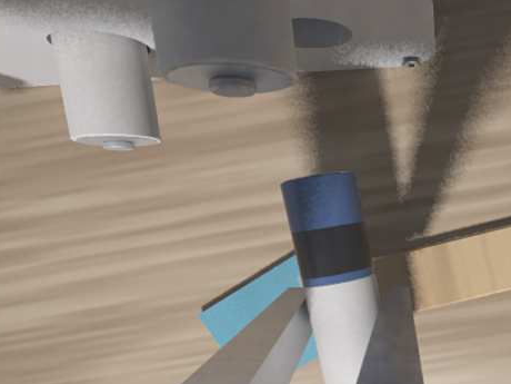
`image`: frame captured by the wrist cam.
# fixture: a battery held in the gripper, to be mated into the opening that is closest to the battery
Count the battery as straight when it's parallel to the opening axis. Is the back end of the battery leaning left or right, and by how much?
Right, 6°
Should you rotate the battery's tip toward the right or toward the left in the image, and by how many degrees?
Toward the right, 6°
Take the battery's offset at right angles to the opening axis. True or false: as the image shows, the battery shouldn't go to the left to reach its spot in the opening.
True
